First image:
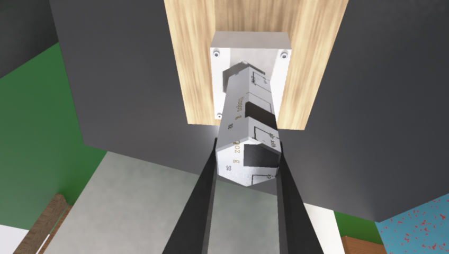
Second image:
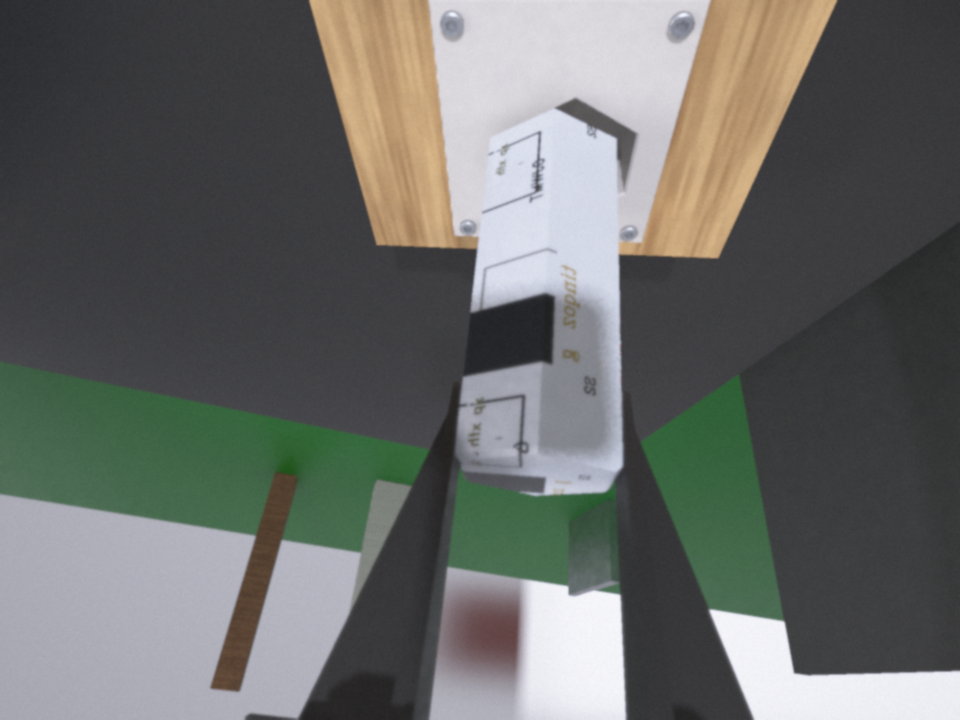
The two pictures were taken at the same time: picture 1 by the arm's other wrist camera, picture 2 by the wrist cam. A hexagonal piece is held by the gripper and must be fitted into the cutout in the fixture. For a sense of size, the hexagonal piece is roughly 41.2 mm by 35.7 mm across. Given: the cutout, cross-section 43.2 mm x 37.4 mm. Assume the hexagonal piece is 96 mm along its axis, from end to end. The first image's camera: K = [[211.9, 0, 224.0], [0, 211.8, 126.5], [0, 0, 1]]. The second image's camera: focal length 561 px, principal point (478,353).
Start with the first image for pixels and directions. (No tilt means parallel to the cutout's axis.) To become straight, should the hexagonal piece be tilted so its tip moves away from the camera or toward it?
It should be tilted so its tip moves toward the camera.
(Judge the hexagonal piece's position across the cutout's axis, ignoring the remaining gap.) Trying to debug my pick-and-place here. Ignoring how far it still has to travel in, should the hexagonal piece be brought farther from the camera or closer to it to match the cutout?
Closer
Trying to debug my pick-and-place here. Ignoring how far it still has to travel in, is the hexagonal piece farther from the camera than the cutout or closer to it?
Farther
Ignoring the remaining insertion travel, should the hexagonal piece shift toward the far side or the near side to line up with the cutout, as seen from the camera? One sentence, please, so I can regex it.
It should shift toward the near side.
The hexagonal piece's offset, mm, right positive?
5 mm
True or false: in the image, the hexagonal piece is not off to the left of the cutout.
True
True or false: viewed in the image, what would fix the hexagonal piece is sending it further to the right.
False
